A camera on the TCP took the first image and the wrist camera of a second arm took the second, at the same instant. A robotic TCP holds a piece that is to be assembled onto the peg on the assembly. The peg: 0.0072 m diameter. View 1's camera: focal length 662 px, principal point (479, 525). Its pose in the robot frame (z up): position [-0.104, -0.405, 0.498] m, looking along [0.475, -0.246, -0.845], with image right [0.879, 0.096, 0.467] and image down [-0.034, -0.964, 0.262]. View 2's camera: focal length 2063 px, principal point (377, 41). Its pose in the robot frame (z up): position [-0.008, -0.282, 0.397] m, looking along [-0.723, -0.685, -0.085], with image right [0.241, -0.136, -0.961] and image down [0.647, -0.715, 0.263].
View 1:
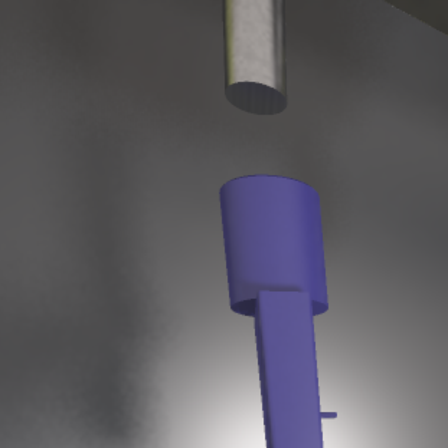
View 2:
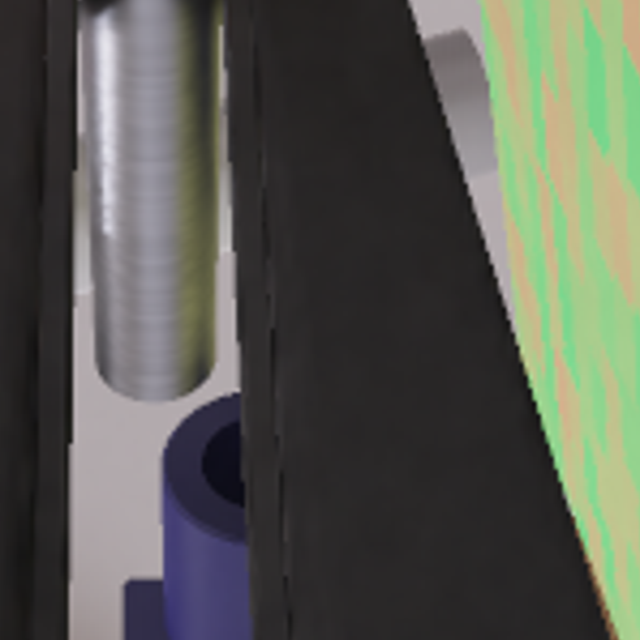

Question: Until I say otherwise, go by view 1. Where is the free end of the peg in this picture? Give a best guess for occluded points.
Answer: (256, 99)

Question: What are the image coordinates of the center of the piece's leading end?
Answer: (270, 194)

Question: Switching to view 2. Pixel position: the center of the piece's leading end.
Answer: (263, 461)

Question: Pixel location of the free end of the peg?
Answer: (155, 355)

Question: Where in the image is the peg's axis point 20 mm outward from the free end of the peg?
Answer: (159, 553)

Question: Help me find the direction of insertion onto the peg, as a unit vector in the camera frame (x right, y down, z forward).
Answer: [0.06, -0.75, -0.65]

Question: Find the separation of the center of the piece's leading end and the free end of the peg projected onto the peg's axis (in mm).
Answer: 8.4

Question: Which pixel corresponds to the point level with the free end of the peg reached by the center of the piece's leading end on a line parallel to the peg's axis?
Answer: (267, 373)

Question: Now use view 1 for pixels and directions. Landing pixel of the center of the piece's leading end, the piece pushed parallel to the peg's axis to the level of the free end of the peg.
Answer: (268, 128)

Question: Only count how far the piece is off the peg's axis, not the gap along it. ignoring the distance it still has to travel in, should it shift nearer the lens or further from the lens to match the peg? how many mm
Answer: nearer the lens, 6.6 mm

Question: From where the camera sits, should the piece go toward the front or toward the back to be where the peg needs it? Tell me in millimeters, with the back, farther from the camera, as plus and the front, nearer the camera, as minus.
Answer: -6.6 mm

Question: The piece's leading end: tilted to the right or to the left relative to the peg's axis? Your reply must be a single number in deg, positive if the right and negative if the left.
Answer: -3.8

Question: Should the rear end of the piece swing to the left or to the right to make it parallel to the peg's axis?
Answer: Left

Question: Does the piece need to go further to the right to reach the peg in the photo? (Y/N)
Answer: N

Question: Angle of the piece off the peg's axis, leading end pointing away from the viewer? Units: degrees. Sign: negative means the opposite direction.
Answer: -0.8
